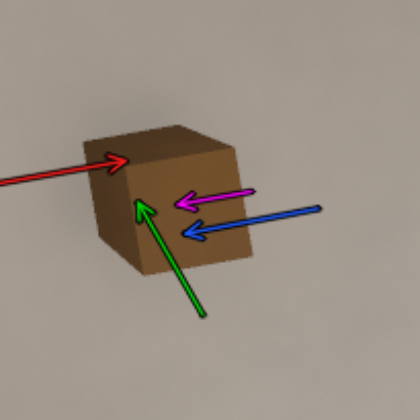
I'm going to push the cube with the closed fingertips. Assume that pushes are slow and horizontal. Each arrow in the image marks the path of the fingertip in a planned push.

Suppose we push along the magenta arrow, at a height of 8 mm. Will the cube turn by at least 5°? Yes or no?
Yes
